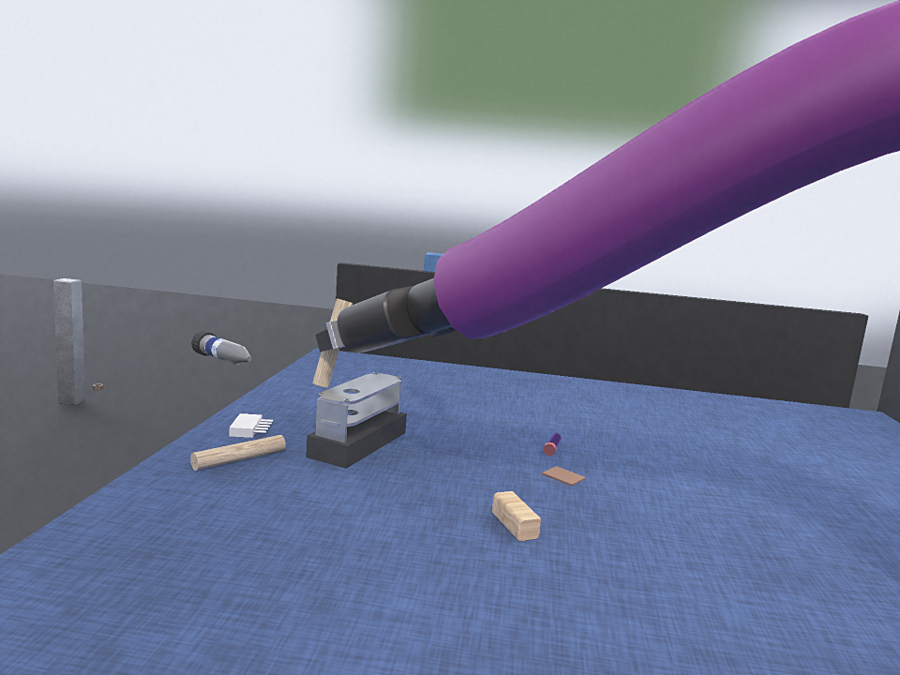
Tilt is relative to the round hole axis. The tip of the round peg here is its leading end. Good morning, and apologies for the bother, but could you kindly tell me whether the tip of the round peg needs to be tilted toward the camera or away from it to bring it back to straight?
Away
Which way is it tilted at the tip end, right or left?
left
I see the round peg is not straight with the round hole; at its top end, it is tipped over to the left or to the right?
It is tipped to the right.
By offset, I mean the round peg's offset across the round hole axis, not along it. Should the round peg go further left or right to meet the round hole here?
right
